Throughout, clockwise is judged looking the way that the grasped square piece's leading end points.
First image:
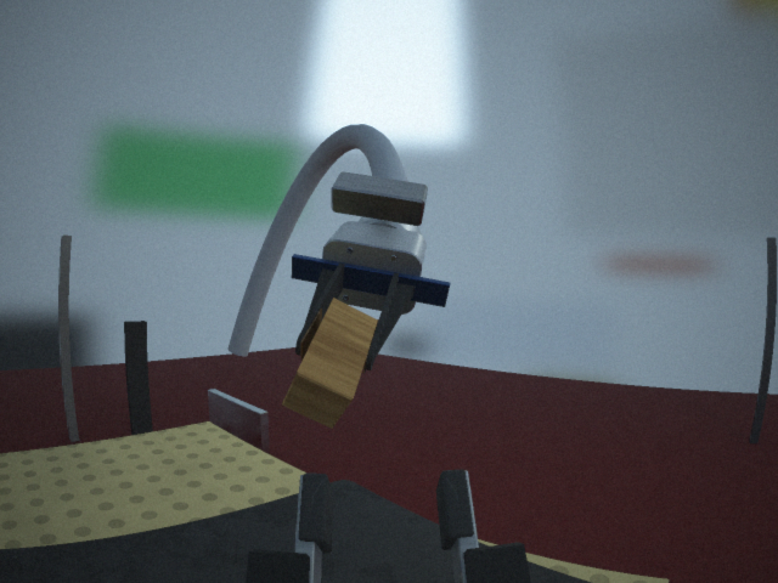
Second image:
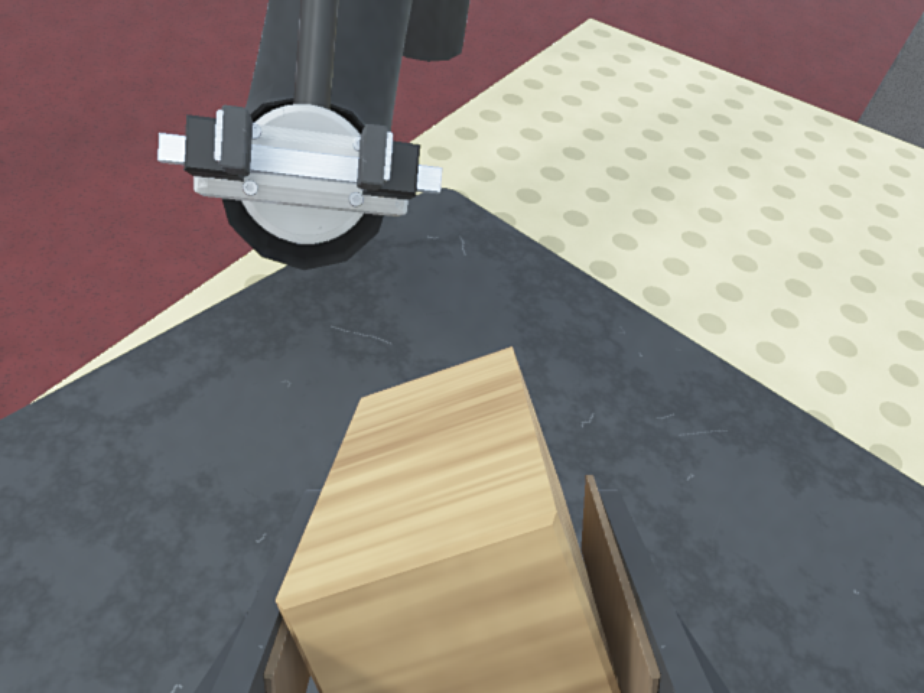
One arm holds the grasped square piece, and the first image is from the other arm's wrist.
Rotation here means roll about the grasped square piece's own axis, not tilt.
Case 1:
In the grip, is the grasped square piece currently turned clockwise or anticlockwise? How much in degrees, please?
anticlockwise, 19°

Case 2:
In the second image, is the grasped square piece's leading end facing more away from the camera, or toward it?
away

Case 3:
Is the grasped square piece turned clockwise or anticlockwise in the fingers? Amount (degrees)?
anticlockwise, 19°

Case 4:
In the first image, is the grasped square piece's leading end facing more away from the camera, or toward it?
toward
